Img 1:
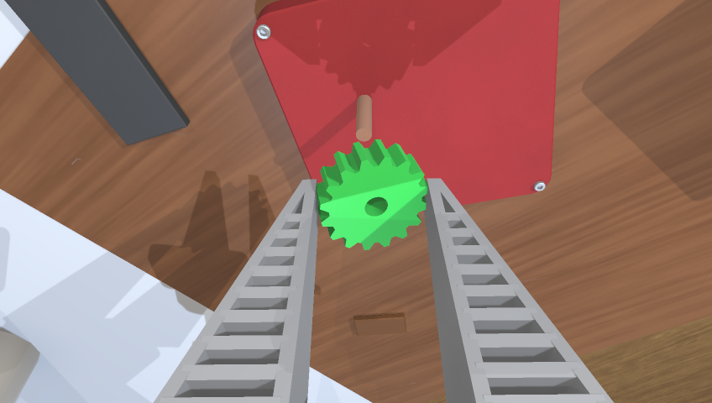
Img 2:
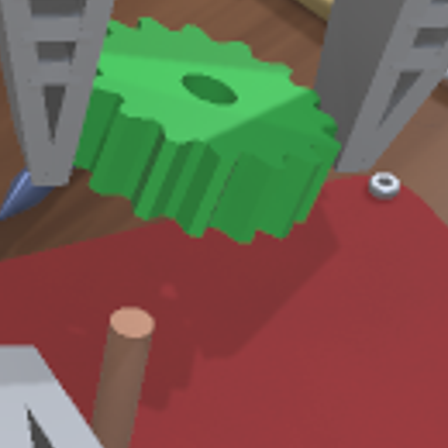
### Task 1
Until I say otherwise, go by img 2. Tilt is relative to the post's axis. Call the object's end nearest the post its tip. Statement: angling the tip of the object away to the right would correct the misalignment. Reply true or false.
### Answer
true
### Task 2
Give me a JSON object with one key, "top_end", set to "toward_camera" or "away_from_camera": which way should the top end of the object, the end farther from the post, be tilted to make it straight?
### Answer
{"top_end": "toward_camera"}
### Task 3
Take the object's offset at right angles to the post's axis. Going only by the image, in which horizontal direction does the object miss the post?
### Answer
Rightward
